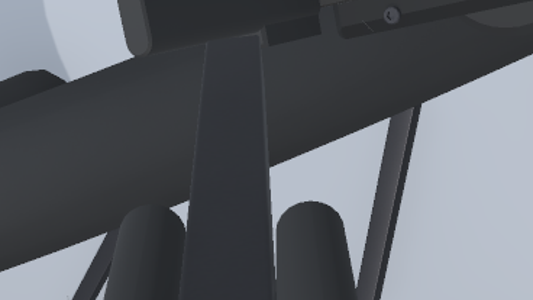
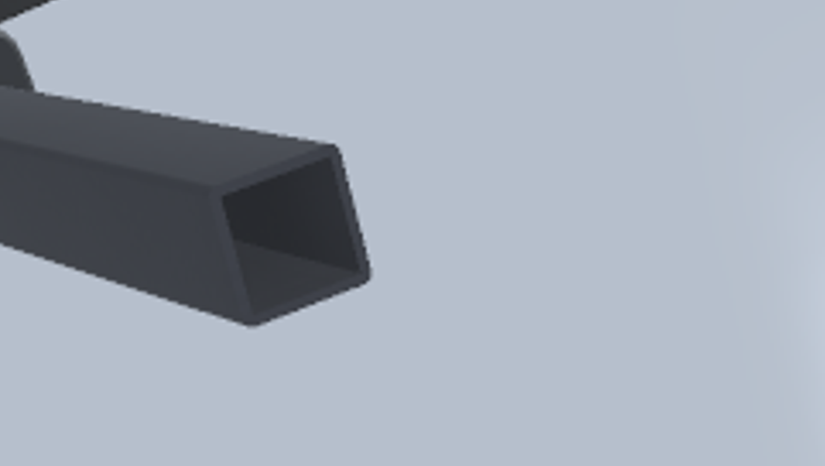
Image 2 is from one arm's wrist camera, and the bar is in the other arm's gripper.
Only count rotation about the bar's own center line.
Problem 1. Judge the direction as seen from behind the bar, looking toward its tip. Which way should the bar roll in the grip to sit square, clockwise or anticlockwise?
Clockwise
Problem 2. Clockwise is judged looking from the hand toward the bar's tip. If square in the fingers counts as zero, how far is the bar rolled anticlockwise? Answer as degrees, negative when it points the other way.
5
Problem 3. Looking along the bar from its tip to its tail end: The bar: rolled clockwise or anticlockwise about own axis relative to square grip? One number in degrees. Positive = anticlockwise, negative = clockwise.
-5
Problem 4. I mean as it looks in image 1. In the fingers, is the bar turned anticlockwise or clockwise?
Anticlockwise
